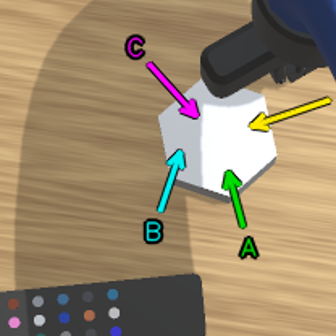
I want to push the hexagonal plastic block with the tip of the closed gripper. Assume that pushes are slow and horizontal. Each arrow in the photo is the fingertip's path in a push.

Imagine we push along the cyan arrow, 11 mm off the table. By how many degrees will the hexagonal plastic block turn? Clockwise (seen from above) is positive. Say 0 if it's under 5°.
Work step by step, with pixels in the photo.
The push goes from [160, 210] to [180, 152].
In the photo, it goes mostly up.
The center of mass is at [217, 140].
The push's line passes left of the center of mass.
Pushing up, left of the center of mass, turns it clockwise.
Answer: 26
